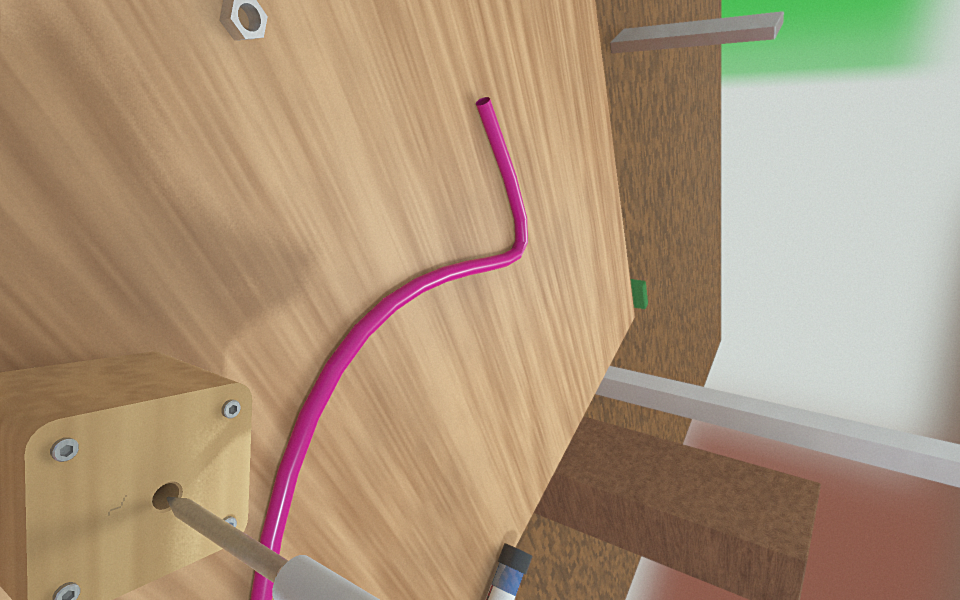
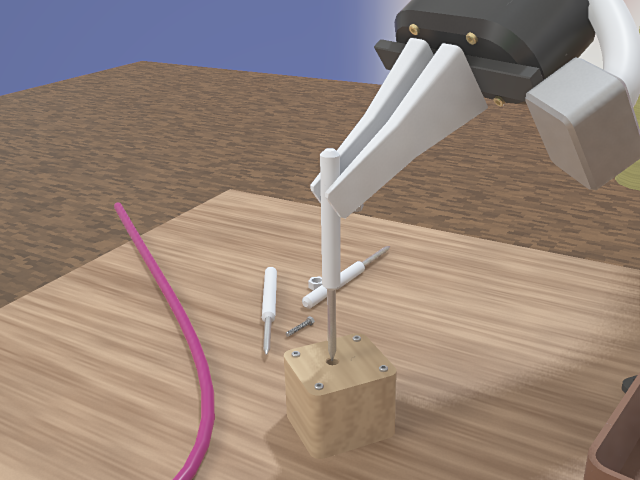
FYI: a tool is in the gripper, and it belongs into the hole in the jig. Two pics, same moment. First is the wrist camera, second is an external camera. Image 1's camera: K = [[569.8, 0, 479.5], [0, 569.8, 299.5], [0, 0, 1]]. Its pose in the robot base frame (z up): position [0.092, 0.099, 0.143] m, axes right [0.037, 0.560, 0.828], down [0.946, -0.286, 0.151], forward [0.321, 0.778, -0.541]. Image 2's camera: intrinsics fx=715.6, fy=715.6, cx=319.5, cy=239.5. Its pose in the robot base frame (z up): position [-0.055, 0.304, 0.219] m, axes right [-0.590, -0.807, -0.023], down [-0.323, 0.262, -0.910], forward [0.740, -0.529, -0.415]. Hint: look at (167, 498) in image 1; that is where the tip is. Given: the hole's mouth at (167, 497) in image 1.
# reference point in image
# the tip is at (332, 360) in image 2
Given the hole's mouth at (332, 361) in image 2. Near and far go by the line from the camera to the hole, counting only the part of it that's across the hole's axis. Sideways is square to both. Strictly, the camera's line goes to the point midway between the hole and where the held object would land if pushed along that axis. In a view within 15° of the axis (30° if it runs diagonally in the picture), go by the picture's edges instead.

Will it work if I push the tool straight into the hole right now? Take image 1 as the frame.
Yes. It's lined up and straight, so push it straight in.
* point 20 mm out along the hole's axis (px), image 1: (225, 534)
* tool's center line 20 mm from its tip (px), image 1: (225, 535)
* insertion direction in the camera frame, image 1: [-0.83, -0.15, 0.54]
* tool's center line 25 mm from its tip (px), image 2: (331, 312)
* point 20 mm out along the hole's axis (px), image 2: (331, 323)
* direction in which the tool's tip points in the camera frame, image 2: [0.02, 0.91, 0.41]
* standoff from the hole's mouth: 0.2 mm
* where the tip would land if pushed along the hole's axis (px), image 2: (332, 361)
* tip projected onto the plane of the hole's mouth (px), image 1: (167, 497)

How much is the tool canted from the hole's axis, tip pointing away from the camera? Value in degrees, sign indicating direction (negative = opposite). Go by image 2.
-0.1
